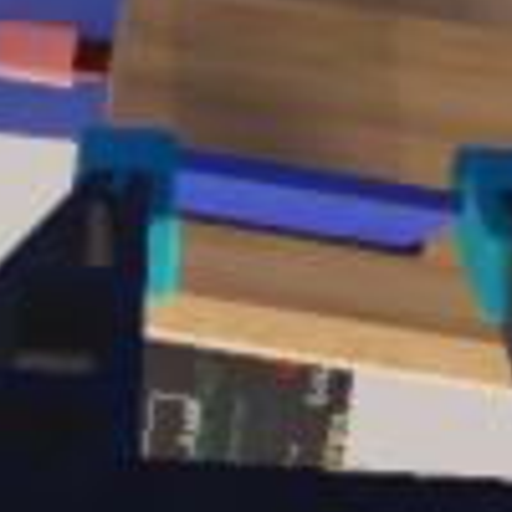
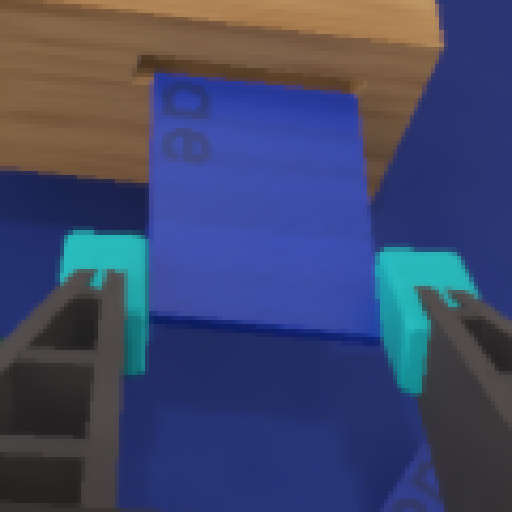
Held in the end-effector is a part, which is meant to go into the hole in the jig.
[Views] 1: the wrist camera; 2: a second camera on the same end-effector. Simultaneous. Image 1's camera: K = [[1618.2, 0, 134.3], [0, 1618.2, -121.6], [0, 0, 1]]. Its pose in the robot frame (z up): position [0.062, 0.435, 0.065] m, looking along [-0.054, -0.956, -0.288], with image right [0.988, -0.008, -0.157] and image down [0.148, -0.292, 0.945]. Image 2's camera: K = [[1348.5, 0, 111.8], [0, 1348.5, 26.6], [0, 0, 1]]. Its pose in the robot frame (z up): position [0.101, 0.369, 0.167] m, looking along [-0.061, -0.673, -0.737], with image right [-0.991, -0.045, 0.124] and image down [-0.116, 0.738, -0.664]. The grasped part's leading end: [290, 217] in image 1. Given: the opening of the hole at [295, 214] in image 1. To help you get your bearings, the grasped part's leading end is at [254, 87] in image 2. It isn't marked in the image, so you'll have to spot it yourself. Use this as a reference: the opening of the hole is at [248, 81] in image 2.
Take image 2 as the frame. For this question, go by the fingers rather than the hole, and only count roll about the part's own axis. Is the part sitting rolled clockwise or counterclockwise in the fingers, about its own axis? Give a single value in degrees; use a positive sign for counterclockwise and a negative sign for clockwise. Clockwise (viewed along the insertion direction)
-6
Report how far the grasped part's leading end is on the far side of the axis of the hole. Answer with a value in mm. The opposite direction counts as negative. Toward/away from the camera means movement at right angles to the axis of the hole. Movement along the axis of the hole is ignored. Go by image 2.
-0.5
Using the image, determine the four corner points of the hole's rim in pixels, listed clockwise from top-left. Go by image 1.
[173, 173], [423, 213], [419, 255], [166, 214]
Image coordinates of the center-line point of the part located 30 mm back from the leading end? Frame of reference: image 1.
[318, 185]
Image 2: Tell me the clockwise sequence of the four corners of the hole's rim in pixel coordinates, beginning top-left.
[141, 57], [362, 82], [352, 105], [136, 80]
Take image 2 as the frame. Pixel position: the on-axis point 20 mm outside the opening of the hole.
[253, 222]
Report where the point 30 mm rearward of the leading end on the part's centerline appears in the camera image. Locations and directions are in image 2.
[263, 313]
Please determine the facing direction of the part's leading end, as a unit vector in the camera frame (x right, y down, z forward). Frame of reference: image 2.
[0.04, -0.74, 0.67]
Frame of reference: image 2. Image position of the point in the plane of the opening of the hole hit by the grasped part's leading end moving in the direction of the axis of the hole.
[254, 78]
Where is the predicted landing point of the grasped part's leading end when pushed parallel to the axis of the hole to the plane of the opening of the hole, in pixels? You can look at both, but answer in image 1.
[289, 219]
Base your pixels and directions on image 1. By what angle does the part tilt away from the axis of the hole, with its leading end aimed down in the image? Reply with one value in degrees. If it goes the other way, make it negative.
0
